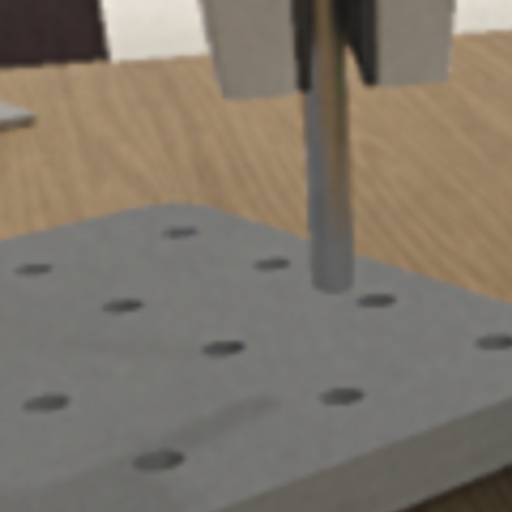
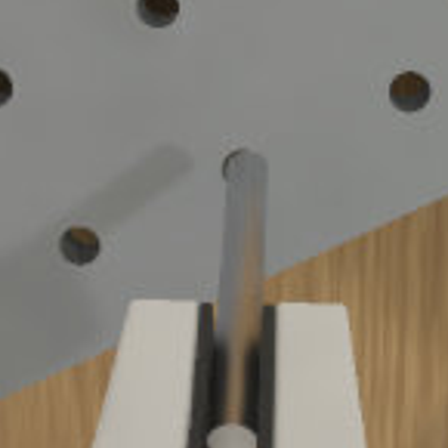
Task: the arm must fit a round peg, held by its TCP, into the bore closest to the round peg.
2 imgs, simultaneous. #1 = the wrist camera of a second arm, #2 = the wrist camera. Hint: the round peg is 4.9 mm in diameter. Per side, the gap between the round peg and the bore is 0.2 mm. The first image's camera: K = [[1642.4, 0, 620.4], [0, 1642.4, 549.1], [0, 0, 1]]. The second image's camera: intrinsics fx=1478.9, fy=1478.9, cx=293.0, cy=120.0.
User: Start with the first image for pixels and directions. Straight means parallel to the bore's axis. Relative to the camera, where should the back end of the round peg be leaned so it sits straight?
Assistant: Away from the camera
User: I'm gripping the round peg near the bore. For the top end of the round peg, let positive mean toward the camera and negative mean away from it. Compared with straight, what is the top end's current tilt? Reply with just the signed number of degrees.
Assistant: 21
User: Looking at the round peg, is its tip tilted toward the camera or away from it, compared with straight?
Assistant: away
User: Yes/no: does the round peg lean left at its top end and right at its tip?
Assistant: no
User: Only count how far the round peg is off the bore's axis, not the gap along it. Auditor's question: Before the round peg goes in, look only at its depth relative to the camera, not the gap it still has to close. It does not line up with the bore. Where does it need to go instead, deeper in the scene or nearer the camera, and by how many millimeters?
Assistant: Nearer the camera, 4.3 mm
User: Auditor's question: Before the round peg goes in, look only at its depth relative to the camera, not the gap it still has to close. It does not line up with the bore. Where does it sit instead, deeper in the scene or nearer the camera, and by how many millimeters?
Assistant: Deeper in the scene, 4.3 mm
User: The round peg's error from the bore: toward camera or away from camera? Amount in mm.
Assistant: Away from camera, 4.3 mm.
